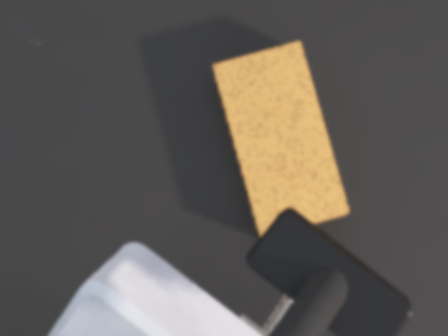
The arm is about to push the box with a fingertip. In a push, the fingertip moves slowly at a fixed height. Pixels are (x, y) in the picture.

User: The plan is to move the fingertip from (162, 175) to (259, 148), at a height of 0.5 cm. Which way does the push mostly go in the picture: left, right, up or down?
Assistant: right

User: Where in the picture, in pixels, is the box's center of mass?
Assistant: (279, 140)

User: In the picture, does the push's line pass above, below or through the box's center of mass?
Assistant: Through it

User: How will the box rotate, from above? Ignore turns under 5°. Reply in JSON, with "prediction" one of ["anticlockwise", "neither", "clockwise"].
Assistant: {"prediction": "neither"}
